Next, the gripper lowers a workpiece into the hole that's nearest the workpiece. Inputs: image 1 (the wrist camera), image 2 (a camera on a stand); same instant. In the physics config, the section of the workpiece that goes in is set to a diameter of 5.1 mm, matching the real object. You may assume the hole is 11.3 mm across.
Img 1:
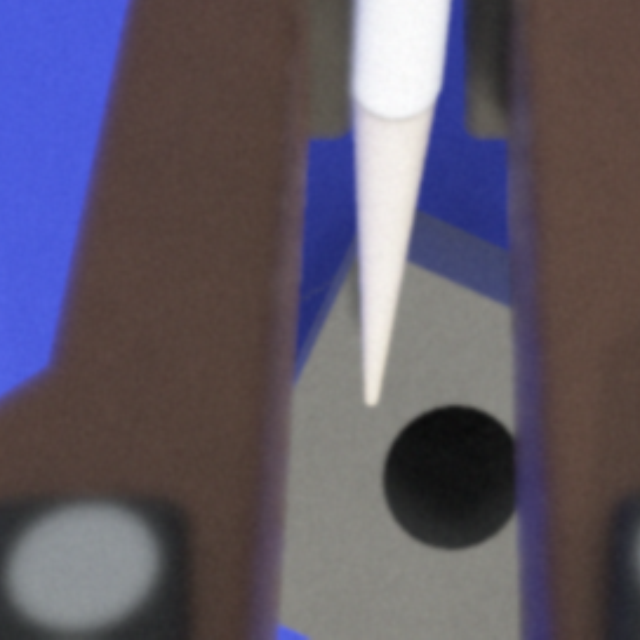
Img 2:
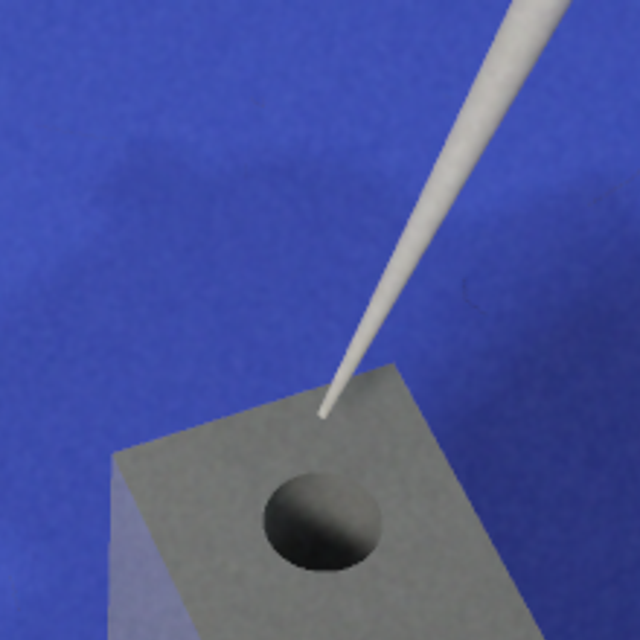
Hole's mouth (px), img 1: [453, 477]
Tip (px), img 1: [371, 398]
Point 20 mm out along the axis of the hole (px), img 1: [458, 525]
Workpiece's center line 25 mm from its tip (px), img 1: [381, 267]
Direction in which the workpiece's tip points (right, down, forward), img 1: [-0.13, 0.57, 0.81]
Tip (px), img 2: [322, 415]
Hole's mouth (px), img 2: [322, 521]
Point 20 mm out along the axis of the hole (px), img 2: [342, 392]
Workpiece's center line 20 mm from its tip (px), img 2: [416, 238]
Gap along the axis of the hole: 4 mm
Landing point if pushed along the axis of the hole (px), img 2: [319, 439]
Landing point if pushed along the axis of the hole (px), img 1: [372, 391]
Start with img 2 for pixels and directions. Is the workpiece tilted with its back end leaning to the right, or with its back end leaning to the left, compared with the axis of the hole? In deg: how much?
Right, 17.5°
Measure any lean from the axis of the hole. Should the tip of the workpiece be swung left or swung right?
It should be swung right.
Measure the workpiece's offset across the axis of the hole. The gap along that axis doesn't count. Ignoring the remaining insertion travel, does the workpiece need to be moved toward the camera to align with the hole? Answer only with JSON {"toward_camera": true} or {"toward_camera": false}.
{"toward_camera": true}
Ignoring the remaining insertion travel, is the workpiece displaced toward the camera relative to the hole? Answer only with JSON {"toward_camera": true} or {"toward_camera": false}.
{"toward_camera": false}
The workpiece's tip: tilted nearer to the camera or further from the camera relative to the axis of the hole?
Nearer
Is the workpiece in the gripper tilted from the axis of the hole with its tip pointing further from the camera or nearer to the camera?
Nearer
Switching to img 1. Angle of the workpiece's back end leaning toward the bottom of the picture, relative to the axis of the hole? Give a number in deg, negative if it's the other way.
-28.4
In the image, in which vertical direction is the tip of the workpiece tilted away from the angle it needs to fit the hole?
Down
